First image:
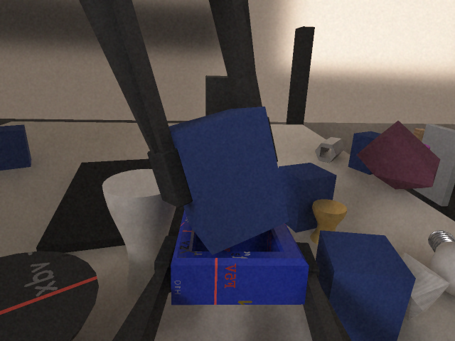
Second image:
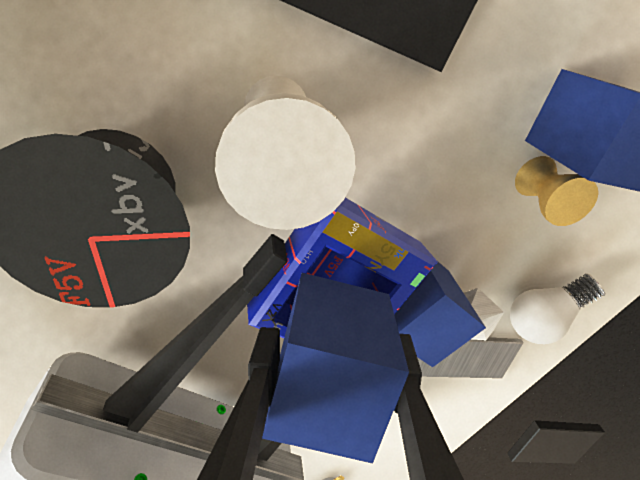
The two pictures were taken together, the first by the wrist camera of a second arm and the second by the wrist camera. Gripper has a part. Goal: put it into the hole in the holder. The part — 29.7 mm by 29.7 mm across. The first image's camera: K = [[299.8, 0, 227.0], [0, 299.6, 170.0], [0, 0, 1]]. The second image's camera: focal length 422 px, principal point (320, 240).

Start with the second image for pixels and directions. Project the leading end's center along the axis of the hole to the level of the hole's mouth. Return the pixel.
(330, 312)
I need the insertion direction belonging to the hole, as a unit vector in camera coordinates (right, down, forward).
[-0.20, -0.46, 0.87]
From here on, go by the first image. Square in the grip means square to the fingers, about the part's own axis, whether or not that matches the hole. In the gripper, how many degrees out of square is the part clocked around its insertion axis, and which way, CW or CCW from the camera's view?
12.6° CW
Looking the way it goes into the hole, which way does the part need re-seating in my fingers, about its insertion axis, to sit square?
Counterclockwise
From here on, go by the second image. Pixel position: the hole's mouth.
(337, 302)
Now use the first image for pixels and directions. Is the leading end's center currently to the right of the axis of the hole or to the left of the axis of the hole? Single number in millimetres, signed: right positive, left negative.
+0.5
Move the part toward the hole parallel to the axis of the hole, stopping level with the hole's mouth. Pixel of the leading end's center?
(234, 235)
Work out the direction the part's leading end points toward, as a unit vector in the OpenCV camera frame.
[0.24, 0.93, 0.26]
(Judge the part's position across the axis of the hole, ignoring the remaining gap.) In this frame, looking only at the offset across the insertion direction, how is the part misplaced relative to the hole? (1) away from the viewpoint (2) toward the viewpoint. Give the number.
2
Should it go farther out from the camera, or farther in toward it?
Farther out from the camera, 4.7 mm.
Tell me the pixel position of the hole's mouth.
(233, 230)
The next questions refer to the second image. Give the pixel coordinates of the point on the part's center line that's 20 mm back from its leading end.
(333, 356)
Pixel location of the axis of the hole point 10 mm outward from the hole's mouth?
(344, 320)
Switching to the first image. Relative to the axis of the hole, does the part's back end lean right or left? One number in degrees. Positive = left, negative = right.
+15.8
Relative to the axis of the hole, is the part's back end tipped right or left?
left
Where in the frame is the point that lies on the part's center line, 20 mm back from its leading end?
(222, 174)
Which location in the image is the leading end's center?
(235, 223)
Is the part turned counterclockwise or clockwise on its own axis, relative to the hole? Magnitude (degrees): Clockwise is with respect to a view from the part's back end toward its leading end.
19.3° counterclockwise
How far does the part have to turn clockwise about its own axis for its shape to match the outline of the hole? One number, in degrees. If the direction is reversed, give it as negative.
+19.3
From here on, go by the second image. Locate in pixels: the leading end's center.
(333, 321)
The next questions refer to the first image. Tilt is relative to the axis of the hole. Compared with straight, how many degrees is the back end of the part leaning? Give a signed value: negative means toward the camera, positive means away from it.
-1.9°
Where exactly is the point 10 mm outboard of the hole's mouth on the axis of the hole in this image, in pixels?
(234, 206)
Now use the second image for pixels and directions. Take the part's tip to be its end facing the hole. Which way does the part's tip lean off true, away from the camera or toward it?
Away
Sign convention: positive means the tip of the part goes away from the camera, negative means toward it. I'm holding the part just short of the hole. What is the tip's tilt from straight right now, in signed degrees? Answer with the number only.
12.3
